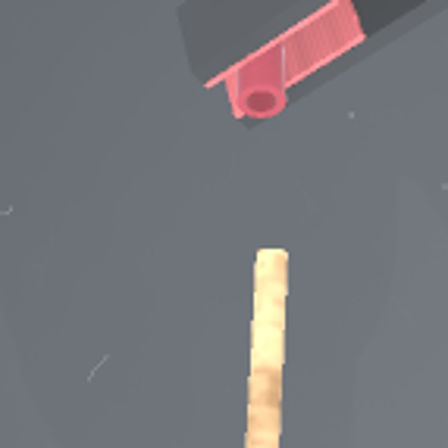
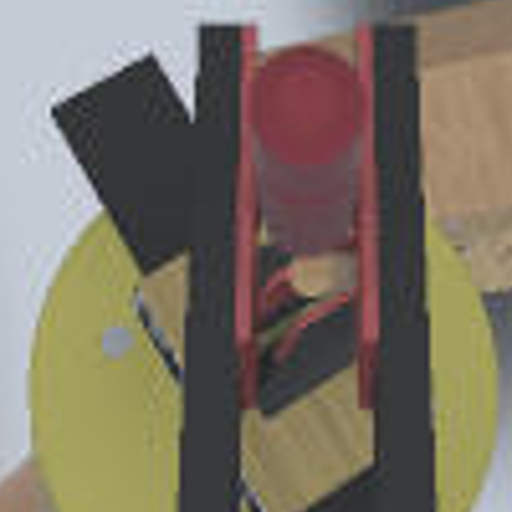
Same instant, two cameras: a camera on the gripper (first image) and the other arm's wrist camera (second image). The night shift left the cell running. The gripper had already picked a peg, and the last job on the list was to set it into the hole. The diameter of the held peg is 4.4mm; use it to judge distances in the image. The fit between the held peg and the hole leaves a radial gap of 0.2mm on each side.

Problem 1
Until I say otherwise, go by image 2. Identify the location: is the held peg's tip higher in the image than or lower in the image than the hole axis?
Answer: Lower
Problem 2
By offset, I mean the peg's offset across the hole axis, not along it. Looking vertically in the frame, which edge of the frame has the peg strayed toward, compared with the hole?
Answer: The bottom edge
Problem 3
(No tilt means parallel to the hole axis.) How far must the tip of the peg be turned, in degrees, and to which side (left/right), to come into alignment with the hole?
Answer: 6.2 degrees, right
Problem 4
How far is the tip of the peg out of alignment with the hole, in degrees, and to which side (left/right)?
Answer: 6.2 degrees, left
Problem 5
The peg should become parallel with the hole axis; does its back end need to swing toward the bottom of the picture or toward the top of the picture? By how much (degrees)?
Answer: 8.1° down
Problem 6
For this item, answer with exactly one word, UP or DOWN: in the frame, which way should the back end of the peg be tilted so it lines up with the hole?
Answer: DOWN
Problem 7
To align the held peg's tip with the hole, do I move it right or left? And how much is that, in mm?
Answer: 0.4 mm left
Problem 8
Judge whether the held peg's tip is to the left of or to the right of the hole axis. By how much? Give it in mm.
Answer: 0.4 mm right
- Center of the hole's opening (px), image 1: (261, 101)
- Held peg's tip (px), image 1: (272, 254)
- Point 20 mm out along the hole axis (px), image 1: (263, 207)
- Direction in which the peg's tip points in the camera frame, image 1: [0.06, -0.95, 0.32]
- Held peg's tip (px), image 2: (311, 273)
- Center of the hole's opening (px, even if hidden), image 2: (307, 211)
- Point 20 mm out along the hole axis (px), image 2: (306, 249)
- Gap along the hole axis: 28.3 mm
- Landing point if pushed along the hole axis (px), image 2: (312, 224)
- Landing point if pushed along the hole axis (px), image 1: (268, 100)
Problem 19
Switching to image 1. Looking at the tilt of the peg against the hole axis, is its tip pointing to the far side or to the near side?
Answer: Near side
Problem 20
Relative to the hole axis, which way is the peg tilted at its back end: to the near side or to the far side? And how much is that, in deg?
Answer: 9.5° to the far side
